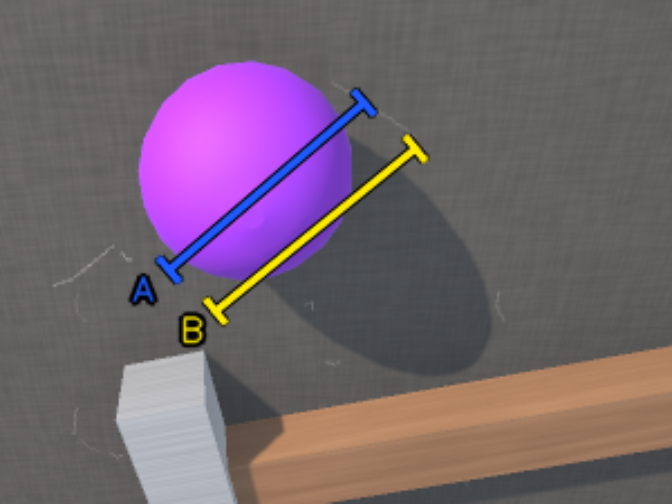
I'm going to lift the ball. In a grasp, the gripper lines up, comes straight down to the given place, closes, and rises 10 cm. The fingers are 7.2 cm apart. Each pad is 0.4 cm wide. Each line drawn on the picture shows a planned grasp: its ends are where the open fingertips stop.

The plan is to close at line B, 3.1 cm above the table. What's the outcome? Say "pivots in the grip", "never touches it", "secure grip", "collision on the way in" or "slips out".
slips out
